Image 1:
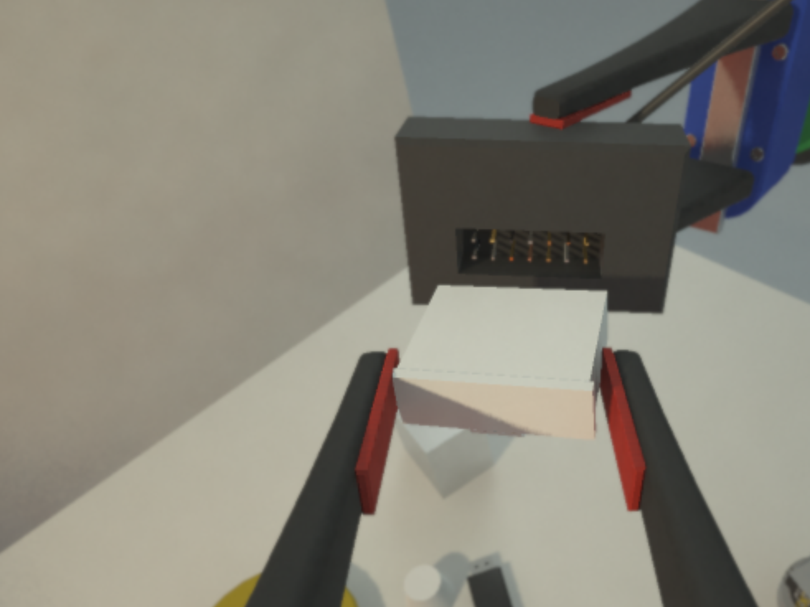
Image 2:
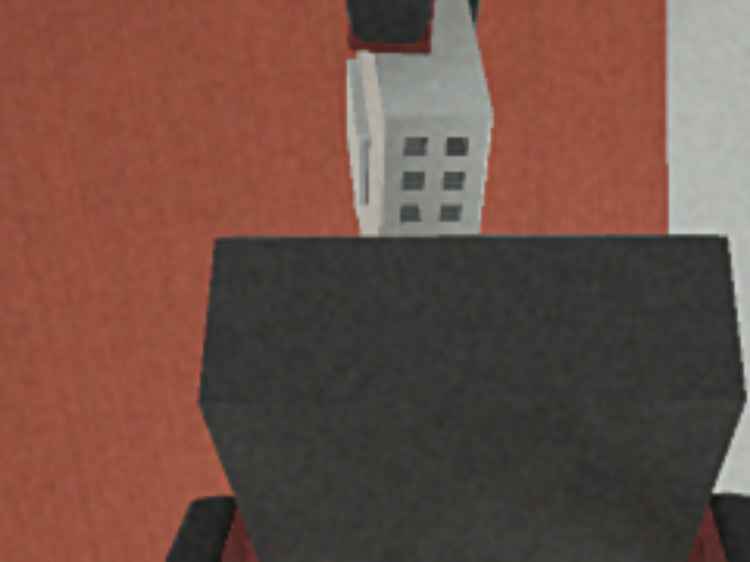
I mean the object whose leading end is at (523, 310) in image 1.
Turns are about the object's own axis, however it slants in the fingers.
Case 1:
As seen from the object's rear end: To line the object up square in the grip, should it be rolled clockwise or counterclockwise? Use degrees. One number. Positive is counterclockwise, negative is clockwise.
-7

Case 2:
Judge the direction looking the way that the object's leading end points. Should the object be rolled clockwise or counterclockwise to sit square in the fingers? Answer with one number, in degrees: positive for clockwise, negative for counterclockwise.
7

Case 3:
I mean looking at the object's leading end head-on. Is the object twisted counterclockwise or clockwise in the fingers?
Clockwise
